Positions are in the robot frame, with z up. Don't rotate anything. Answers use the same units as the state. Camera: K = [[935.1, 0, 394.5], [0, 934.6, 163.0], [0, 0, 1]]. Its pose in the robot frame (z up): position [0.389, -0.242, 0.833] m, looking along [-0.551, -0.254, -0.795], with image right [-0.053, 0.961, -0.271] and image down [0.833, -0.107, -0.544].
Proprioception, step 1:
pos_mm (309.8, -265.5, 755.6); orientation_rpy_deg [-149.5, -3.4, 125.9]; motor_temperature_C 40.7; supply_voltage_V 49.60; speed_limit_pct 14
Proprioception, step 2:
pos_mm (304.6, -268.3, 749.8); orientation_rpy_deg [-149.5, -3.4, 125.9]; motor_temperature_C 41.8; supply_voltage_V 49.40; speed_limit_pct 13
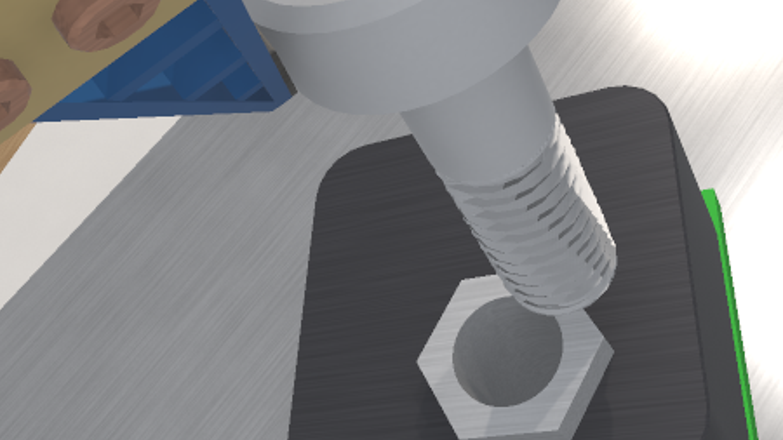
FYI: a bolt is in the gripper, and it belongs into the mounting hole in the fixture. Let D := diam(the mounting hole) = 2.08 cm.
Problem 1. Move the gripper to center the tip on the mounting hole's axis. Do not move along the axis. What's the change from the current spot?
(9.8, -13.0, -2.4)
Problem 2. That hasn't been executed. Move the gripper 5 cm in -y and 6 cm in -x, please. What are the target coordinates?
(244.6, -318.3, 749.8)
